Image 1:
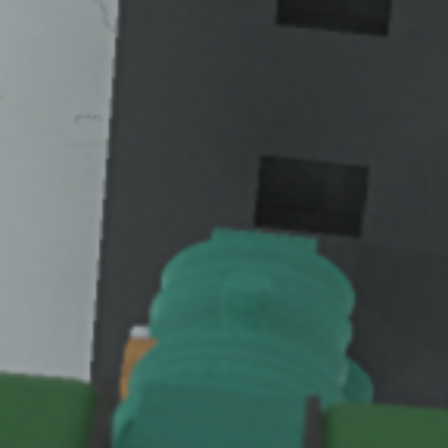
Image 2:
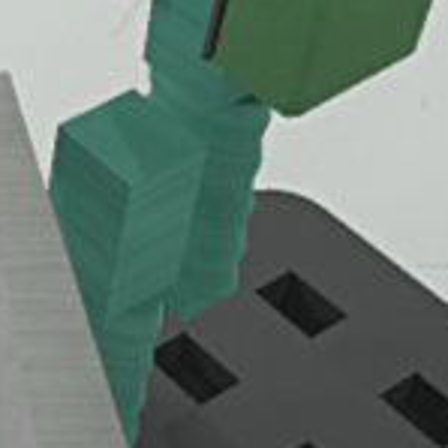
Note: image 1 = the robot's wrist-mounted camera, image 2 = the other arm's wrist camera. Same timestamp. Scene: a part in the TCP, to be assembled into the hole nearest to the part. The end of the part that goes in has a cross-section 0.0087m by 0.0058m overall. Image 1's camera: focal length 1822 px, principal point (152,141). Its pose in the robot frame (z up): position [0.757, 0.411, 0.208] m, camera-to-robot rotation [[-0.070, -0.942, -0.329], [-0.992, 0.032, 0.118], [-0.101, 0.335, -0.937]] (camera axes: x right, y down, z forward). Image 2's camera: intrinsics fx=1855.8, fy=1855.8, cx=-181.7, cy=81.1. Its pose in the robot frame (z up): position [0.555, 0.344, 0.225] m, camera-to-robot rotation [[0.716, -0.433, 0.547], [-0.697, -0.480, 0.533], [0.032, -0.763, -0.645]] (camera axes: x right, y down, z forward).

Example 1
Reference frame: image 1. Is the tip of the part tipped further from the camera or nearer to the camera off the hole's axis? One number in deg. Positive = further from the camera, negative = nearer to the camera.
0.0
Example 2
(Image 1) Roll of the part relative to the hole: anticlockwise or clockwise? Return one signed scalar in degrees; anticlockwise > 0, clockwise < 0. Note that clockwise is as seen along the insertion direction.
+1.1
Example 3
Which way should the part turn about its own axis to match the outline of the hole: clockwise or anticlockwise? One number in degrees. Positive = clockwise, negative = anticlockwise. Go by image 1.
+1.1
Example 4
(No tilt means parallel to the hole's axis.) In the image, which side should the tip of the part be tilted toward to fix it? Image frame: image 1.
Left
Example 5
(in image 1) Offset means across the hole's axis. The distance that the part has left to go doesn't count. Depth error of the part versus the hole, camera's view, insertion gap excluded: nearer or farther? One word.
farther
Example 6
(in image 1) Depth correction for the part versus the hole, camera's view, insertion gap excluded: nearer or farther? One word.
nearer
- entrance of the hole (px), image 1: (311,196)
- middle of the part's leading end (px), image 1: (263,262)
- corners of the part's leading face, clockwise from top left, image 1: (217,227), (314,238), (308,297), (212,286)
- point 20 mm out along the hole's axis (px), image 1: (306,287)
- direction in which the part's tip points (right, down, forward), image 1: [0.14, -0.33, 0.93]
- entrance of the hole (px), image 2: (192,368)
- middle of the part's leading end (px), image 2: (173,293)
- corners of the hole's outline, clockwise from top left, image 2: (143,354), (184,331), (241,381), (200,406)
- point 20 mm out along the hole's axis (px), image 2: (220,253)
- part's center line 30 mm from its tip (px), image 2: (208,97)
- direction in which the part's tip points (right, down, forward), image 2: [-0.01, 0.78, 0.62]
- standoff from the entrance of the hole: 11 mm
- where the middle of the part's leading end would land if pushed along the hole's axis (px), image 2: (159,356)
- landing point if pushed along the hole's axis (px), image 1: (268,213)
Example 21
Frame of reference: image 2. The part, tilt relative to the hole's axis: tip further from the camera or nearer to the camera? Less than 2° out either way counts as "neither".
neither
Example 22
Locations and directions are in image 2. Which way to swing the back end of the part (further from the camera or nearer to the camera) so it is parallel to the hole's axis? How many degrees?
nearer, 1.4°
